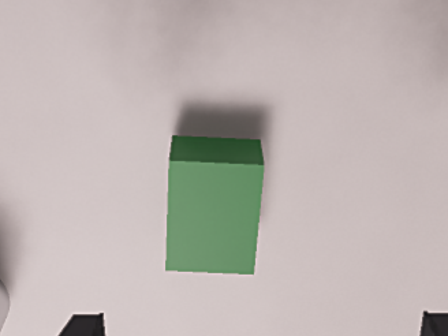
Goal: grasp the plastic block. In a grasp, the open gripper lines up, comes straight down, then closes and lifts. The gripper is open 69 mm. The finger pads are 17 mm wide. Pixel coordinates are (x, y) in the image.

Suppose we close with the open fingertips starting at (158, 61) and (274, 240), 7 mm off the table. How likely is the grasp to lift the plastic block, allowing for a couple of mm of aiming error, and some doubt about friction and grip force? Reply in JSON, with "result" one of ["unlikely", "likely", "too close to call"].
{"result": "too close to call"}
